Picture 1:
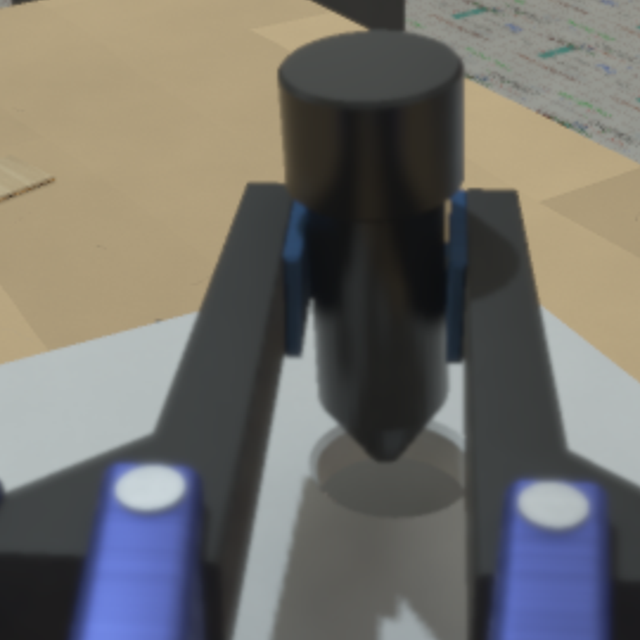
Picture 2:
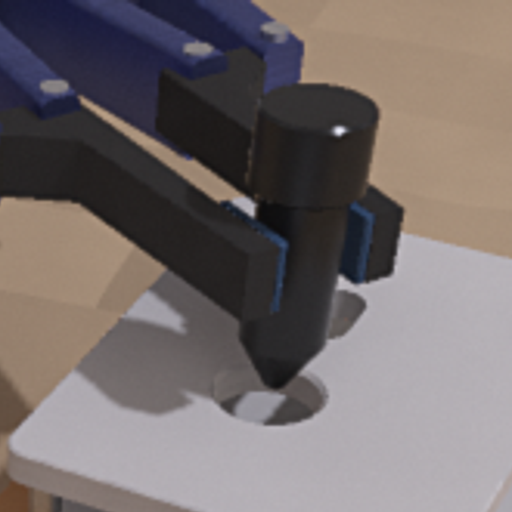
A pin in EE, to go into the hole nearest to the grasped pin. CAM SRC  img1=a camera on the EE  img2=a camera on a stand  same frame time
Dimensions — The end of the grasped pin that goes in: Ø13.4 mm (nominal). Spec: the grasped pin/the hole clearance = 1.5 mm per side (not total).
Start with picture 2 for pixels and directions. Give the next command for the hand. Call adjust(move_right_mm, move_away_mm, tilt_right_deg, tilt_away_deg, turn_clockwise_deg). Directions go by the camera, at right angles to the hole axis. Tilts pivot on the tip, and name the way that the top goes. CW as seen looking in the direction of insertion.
adjust(-0.7, -0.5, -1, -3, 0)
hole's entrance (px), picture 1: (393, 463)
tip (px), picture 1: (385, 452)
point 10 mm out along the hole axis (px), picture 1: (395, 383)
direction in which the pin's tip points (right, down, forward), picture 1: [0.05, 0.86, 0.51]
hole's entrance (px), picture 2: (268, 392)
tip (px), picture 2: (274, 383)
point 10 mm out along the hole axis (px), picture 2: (276, 335)
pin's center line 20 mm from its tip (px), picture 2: (293, 264)
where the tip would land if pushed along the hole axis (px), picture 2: (273, 390)
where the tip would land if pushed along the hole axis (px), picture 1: (385, 462)
